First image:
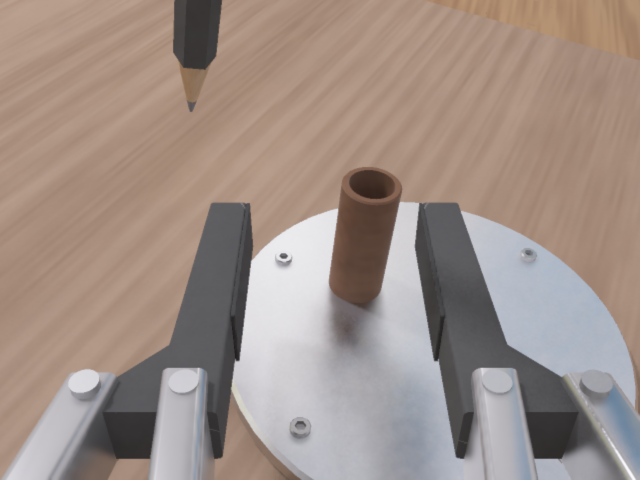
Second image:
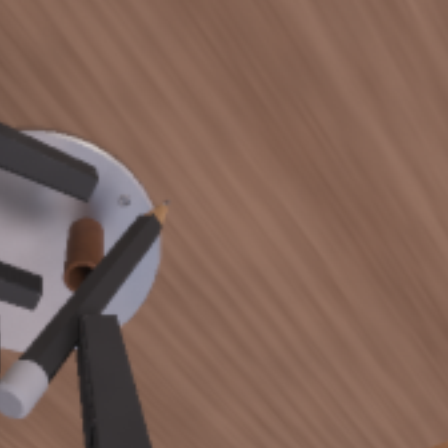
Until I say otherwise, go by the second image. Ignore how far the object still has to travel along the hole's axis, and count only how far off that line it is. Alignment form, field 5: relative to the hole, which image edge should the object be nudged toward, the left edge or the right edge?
Left edge
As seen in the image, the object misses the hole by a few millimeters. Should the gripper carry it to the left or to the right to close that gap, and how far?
To the left, 27.5 mm
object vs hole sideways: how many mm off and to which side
27.5 mm, right
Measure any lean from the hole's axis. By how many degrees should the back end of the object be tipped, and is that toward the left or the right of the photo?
20.5°, toward the right.
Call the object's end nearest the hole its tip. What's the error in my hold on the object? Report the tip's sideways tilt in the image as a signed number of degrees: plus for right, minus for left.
20.5°
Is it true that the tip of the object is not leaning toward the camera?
Yes
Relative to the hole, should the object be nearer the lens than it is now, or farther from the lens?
Farther
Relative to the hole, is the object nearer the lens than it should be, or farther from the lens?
Nearer
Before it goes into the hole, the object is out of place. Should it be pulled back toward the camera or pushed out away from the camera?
Pushed out
